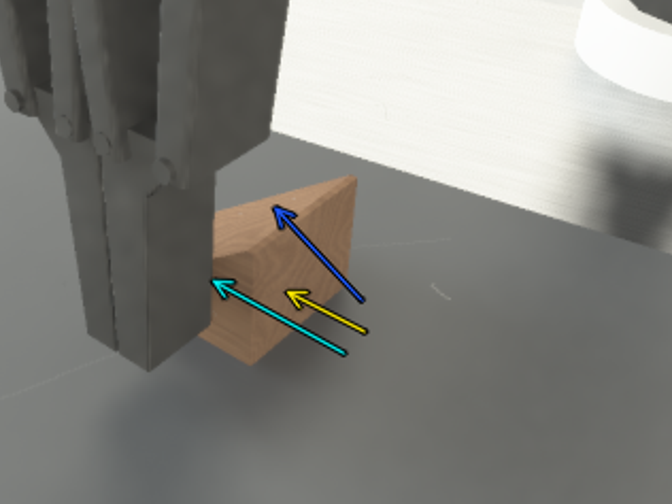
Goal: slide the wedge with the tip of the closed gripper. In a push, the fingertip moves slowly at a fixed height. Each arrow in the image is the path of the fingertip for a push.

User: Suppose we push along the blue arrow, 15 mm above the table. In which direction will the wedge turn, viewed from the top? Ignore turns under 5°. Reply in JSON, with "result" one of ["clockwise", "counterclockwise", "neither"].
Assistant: {"result": "counterclockwise"}
